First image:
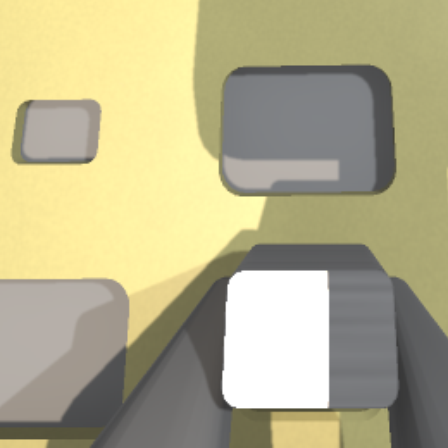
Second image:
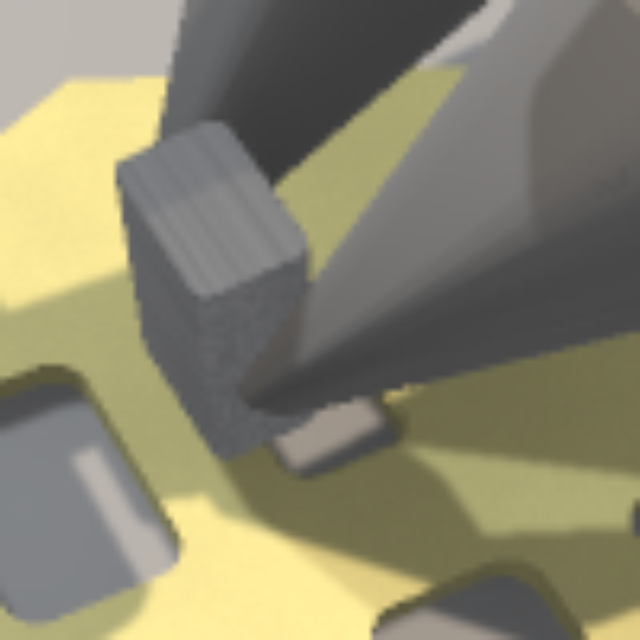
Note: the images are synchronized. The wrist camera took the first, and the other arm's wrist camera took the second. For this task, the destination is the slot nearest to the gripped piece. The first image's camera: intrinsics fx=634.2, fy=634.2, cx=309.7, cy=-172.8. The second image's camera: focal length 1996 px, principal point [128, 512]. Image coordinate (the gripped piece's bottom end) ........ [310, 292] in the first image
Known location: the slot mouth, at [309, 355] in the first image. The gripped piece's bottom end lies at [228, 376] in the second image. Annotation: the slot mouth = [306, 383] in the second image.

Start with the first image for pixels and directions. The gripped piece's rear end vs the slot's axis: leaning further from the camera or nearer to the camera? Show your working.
Leading end at [310, 292]
20 mm back along its center line: [310, 325]
If it were straight, that would be at [305, 354]
The difference has a component of 29.4 px nearer to the camera
At about 11.37 px/mm, that's 29.4 / 11.37 = 2.6 mm
Its rear end leans asin(2.6 / 20) = 7° that way, so its leading end points further from the camera
=> nearer
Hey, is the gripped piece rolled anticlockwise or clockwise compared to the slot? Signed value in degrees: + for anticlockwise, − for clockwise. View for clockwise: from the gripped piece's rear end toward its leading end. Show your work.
Across its leading end, its midline runs from [246, 292] to [374, 292]
Matched to the slot, that would run from [246, 293] to [373, 291]
So it's rolled about 1° clockwise
=> -1
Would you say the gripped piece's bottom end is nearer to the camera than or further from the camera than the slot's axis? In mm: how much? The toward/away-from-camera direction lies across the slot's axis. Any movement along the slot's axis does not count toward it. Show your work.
The first image: leading end at [310, 292], slot at [309, 355]
The second image: leading end at [228, 376], slot at [306, 383]
Let g be the gap along the axis, d the offset away from the first image's camera, and s the offset to the right in the first image
s ≈ -0.5 mm
In the first image it looks -6.5 mm out along the axis: 0.33 g + 0.95 d + 0.01 s = -6.5
In the second image it looks -0.4 mm out along the axis: 0.6 g + 0.41 d + 0.69 s = -0.4
Solving: g = 6.0 mm, d = -8.9 mm
=> nearer, 8.9 mm
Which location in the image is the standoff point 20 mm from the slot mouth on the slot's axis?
[304, 431]
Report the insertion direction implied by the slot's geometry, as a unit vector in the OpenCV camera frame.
[0.03, 0.35, 0.93]
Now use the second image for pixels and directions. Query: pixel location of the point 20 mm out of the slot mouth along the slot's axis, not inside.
[327, 252]
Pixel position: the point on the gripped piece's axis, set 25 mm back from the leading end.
[209, 207]
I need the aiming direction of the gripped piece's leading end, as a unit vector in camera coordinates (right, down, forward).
[0.11, 0.52, 0.85]
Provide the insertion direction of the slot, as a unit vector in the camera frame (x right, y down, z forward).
[-0.02, 0.55, 0.84]
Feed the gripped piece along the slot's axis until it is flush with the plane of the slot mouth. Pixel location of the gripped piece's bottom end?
[224, 412]
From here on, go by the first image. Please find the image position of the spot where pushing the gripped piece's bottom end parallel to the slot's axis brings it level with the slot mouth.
[311, 278]
